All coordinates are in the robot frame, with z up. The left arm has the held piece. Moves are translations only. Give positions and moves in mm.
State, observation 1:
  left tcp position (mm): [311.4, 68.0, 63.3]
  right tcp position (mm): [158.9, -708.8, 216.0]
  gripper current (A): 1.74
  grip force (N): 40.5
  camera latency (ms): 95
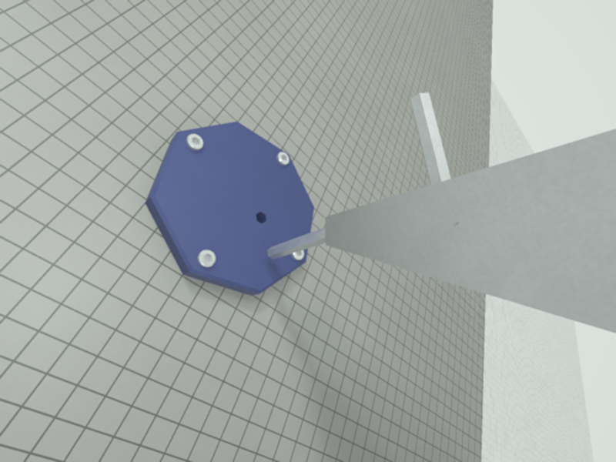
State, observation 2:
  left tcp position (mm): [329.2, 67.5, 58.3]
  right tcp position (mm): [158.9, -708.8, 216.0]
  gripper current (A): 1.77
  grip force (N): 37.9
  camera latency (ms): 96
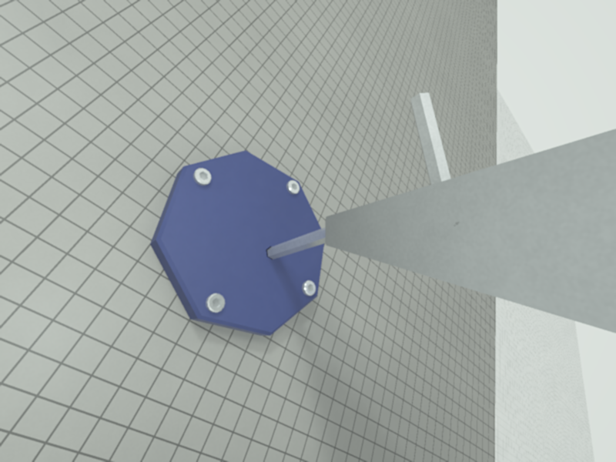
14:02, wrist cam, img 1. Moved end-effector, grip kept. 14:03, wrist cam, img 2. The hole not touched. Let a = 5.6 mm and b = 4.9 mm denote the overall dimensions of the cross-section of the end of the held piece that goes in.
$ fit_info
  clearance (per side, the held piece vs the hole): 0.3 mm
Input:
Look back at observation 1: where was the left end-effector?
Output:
[311.4, 68.0, 63.3]

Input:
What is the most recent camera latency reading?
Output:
96 ms
